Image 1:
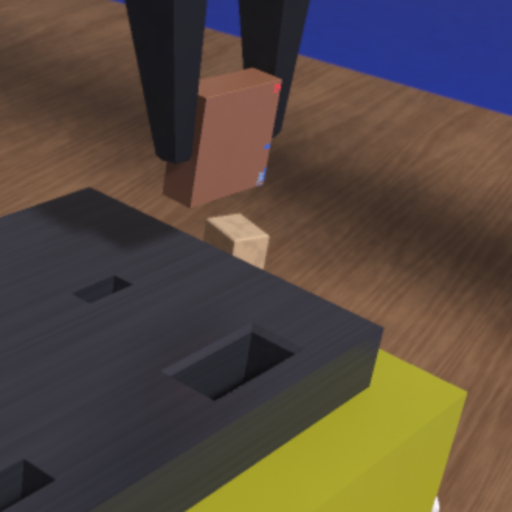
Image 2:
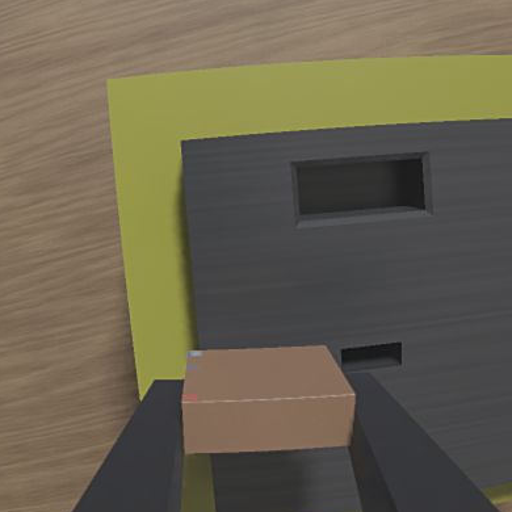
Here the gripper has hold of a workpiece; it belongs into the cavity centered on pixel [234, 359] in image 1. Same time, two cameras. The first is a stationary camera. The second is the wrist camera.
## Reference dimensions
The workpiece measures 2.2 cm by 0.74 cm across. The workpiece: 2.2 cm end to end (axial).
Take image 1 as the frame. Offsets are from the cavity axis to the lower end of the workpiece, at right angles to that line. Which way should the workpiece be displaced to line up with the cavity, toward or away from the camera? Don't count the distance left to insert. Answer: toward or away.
toward
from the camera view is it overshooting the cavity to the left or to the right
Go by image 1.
to the left
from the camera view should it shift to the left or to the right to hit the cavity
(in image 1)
to the right
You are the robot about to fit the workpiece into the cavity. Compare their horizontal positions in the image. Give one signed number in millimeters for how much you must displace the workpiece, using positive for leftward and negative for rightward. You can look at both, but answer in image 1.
-9 mm
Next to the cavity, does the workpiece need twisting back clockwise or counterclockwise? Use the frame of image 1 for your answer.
counterclockwise
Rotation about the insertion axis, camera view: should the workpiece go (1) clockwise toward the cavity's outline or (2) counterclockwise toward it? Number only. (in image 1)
2
